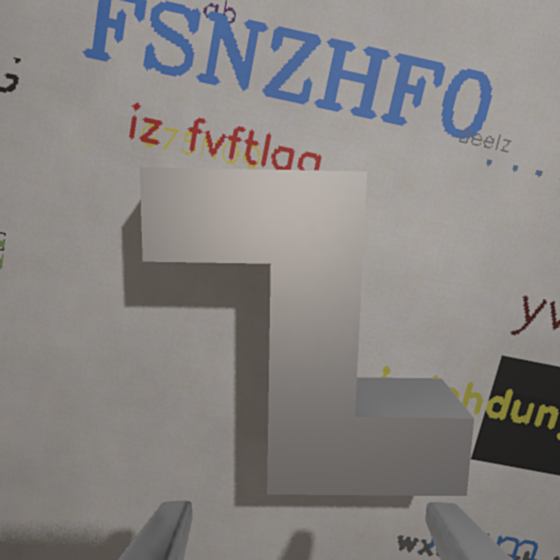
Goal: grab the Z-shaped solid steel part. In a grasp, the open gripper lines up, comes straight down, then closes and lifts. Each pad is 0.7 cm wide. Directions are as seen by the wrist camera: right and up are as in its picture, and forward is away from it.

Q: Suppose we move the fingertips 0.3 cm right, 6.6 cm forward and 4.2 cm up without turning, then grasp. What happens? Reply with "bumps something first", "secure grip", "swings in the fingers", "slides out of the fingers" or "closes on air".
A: secure grip

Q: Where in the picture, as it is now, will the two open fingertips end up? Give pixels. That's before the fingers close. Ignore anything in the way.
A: [229, 317] and [385, 319]

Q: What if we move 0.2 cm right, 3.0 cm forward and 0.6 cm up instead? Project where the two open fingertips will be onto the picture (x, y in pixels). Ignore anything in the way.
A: [213, 448] and [404, 450]
